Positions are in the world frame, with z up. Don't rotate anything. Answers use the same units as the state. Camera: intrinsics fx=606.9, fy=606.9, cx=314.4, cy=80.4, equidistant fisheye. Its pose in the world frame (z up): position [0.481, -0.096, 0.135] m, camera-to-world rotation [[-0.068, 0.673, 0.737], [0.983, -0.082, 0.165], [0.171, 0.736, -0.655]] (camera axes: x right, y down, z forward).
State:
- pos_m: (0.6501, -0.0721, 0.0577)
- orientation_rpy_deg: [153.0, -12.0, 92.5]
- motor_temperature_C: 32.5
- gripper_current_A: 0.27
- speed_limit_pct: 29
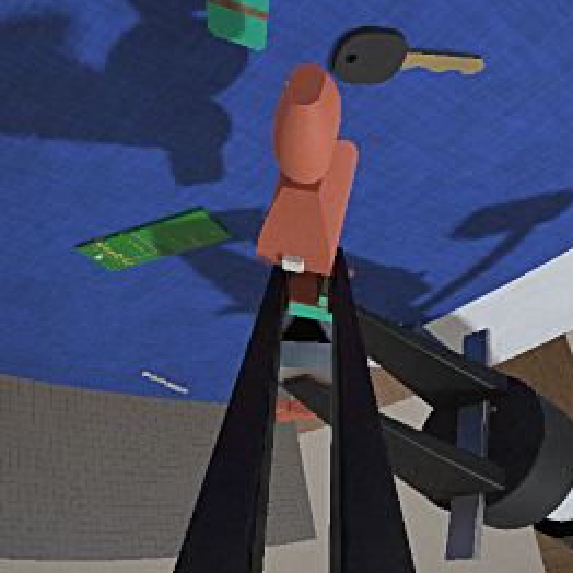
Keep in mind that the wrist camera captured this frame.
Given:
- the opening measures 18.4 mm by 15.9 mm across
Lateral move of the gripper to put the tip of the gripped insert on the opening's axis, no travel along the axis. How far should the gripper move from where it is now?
(0.0002, -0.0027, -0.0024)
